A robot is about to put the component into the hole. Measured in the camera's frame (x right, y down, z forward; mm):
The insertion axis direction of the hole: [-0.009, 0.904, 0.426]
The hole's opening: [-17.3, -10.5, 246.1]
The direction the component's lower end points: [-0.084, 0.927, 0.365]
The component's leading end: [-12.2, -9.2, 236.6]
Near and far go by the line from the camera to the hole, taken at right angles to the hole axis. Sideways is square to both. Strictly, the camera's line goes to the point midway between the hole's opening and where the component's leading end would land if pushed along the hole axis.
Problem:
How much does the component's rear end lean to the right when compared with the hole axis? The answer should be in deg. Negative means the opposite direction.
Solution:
4
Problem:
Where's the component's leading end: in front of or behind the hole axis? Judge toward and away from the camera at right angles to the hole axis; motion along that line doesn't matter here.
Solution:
In front
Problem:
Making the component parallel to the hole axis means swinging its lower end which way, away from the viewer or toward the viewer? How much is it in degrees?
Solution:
Away, 3 degrees
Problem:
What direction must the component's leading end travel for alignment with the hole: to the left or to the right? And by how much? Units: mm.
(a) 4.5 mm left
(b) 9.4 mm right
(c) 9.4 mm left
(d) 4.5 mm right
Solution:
a
